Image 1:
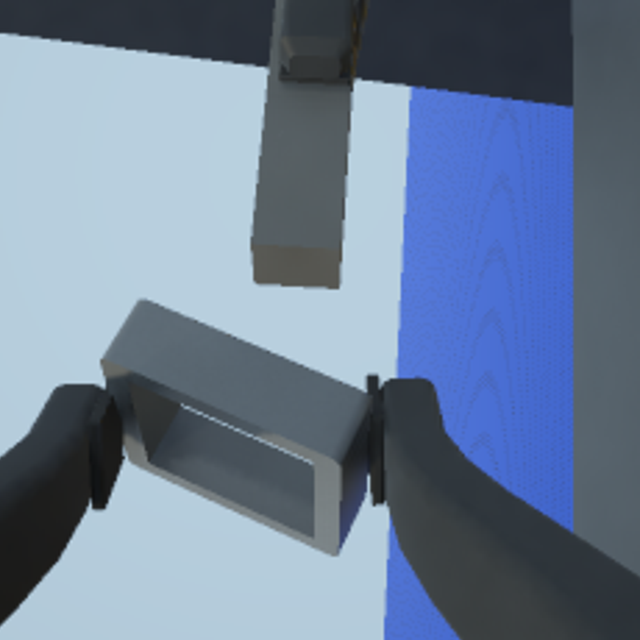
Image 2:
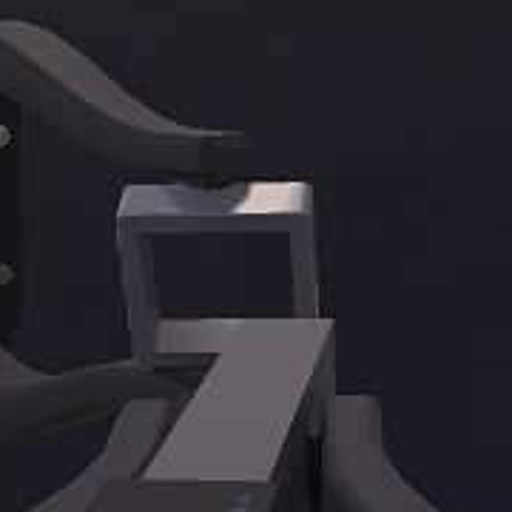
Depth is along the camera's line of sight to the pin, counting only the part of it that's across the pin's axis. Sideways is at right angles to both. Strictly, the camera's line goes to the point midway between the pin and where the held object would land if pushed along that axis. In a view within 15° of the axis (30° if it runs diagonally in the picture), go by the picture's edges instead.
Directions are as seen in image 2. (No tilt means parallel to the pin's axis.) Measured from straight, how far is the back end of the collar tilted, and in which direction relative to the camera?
16°, toward the camera
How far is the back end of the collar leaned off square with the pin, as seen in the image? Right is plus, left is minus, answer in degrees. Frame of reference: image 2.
-14°
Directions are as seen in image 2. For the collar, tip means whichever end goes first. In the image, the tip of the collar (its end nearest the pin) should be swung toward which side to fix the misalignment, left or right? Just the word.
left
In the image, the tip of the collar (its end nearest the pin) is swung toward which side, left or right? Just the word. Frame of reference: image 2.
right
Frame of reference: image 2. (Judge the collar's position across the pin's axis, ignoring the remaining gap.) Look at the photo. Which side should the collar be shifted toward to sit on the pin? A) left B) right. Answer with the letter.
B
